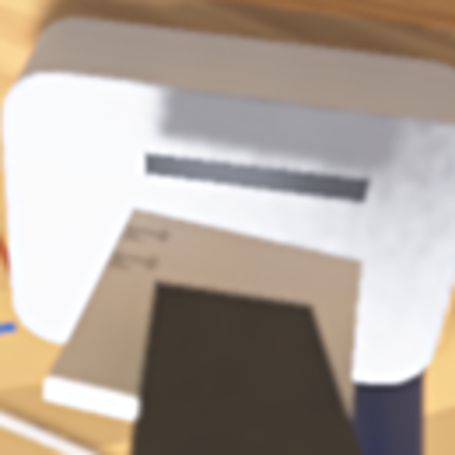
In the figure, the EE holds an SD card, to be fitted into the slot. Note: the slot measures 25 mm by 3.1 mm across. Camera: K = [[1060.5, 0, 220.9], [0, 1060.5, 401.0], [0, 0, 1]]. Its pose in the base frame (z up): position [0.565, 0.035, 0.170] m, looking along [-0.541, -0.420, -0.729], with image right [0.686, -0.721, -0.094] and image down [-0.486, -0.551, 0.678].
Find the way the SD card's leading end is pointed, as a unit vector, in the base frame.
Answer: [-0.06, -0.13, -0.99]
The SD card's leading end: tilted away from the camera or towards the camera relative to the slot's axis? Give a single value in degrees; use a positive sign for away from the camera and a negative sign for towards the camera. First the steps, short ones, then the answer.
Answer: If it were straight, the SD card would be seen about 35° from end-on
It's seen about 27° from end-on
Its rear end leans 35 - 27 = 8° towards the camera, so its leading end points away from the camera
Answer: 8
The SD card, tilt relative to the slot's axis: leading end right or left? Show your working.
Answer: Leading end at (245, 240)
10 mm back along its center line: (232, 288)
If it were straight, that would be at (237, 300)
The difference has a component of 6.7 px left
At about 10.53 px/mm, that's 6.7 / 10.53 = 0.6 mm
Its rear end leans asin(0.6 / 10) = 3° that way, so its leading end points right
Answer: right
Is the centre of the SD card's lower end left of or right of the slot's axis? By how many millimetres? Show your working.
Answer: Leading end at (245, 240), slot at (255, 177)
Gap along the axis ≈ 12.2 mm
Pushed straight in, it lands at (254, 178)
Its miss has a component of 1.0 px left
Scale that way ≈ 9.04 px/mm
Offset = 1.0 / 9.04 = 0.1 mm
Answer: left, 0.1 mm
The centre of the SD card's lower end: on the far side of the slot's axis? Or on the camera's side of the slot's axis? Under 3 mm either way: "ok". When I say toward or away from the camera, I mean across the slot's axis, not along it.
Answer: ok
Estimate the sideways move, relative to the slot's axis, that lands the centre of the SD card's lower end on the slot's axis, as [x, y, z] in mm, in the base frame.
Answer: [0.1, 0.0, 0.0]
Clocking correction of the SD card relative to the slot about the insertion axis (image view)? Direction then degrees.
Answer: CCW 5 deg
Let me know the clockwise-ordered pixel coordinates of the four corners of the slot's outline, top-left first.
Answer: (143, 150), (370, 179), (365, 203), (142, 175)
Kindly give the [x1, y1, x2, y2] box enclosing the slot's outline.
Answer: [142, 150, 370, 203]
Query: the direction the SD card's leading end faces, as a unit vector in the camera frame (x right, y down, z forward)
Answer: [0.14, -0.57, 0.81]
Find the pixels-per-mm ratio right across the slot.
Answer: 9.0
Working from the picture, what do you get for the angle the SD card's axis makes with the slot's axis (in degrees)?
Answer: 8°
